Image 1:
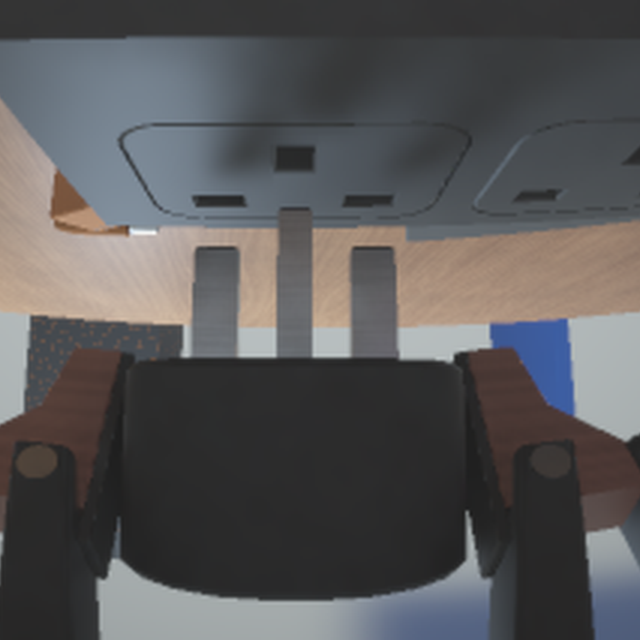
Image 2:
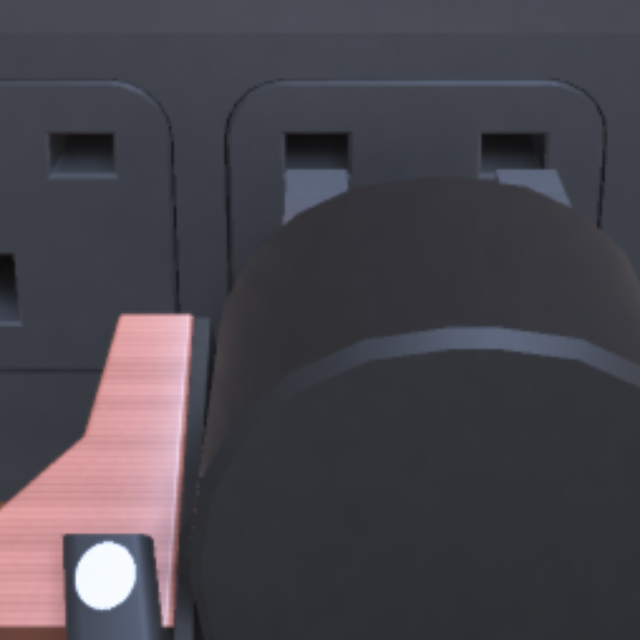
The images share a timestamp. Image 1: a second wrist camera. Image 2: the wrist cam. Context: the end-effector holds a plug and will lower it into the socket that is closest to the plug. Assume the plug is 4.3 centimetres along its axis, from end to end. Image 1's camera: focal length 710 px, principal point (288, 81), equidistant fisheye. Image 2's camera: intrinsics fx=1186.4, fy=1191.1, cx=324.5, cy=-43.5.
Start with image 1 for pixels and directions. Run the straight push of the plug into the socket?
Yes. It's lined up and straight, so slide it straight in.
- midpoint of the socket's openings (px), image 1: (294, 179)
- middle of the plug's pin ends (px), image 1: (295, 232)
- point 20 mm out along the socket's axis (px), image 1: (295, 328)
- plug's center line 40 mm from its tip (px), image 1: (293, 541)
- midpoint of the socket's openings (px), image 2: (413, 231)
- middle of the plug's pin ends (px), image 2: (418, 264)
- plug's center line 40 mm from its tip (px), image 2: (460, 544)
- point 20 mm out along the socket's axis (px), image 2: (428, 334)
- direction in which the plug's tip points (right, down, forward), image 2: [0.00, -0.28, 0.96]
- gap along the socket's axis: 7.2 mm
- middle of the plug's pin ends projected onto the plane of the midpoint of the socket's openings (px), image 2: (413, 230)
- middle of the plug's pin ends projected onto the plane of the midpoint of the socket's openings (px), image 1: (294, 180)
